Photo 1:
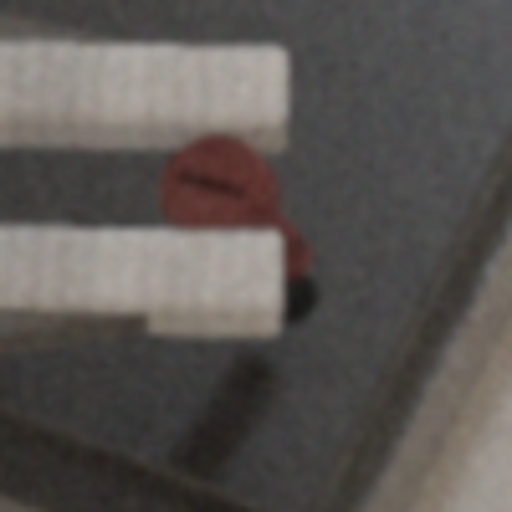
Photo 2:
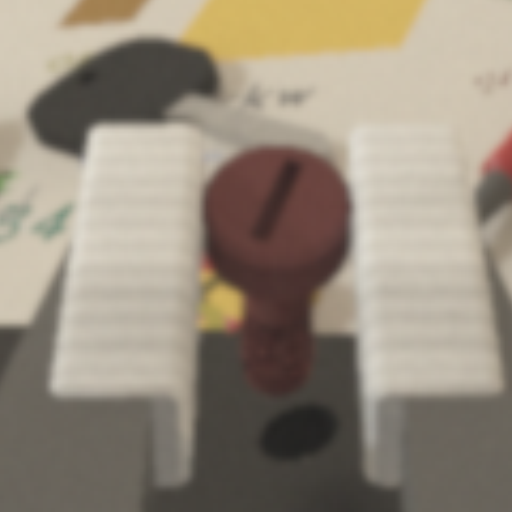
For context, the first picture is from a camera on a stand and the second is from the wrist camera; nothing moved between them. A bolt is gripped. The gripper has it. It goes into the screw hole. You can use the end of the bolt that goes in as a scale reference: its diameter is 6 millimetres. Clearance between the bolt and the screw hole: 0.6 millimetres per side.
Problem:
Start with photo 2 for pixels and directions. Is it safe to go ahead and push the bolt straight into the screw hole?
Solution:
Not yet. Swing the bolt's rear end 11° to the left and 24° away from the viewer, pivoting on its bottom. Then guide it straight in.
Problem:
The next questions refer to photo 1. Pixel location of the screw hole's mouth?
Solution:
(285, 297)
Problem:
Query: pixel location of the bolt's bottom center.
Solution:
(286, 259)
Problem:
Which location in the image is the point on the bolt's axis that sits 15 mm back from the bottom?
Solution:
(239, 212)
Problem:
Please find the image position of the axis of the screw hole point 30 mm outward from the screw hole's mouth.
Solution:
(295, 125)
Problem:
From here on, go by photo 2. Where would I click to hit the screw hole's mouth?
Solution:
(298, 432)
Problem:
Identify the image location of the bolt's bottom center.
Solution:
(277, 367)
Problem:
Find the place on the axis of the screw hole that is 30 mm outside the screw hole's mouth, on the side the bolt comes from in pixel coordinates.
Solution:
(189, 147)
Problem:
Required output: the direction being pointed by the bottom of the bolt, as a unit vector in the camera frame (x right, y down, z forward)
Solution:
[-0.01, 0.63, 0.78]
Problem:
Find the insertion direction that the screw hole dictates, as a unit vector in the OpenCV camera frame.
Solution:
[0.28, 0.82, 0.49]
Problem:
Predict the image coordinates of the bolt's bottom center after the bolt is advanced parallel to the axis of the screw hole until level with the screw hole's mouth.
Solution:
(302, 432)
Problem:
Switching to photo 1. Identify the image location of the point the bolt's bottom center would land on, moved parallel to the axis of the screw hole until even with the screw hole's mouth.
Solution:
(284, 299)
